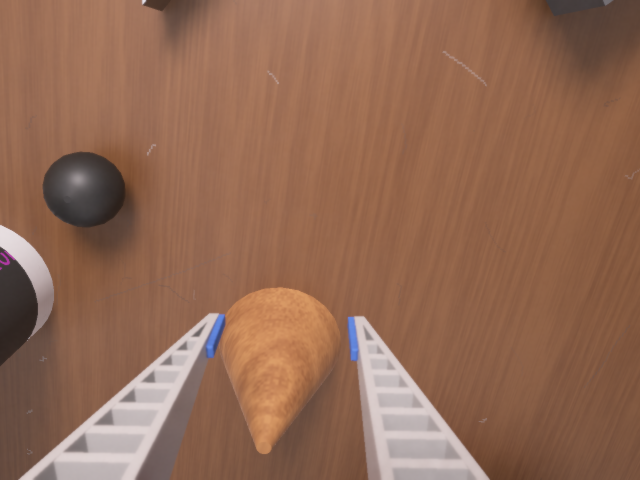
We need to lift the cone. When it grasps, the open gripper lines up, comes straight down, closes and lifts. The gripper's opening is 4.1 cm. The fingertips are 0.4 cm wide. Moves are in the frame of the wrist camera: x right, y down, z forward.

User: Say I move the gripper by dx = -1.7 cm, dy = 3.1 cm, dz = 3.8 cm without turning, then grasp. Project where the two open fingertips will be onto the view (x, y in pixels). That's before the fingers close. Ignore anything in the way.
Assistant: (203, 379) and (302, 381)

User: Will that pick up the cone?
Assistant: No

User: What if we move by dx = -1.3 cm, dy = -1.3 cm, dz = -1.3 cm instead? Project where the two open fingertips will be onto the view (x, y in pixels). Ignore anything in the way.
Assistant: (176, 282) and (309, 284)

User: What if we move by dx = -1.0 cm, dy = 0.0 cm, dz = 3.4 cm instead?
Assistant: (217, 305) and (318, 307)
